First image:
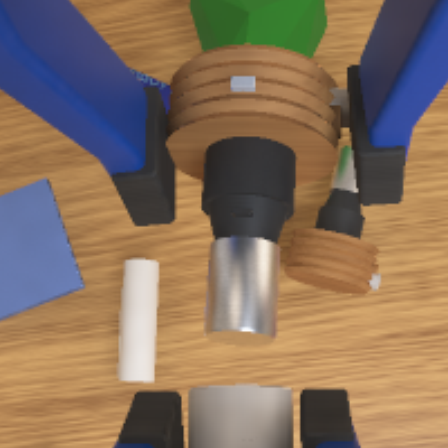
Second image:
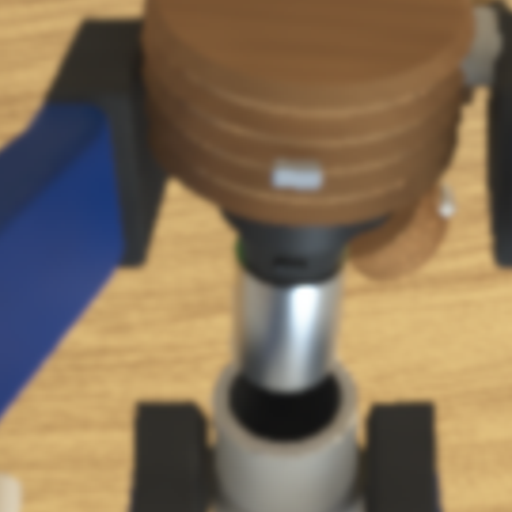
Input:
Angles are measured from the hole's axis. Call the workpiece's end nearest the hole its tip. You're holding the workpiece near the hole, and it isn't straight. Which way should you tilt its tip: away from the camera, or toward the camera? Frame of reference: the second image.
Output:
away
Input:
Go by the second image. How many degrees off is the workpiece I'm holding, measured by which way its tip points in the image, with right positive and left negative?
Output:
-4°
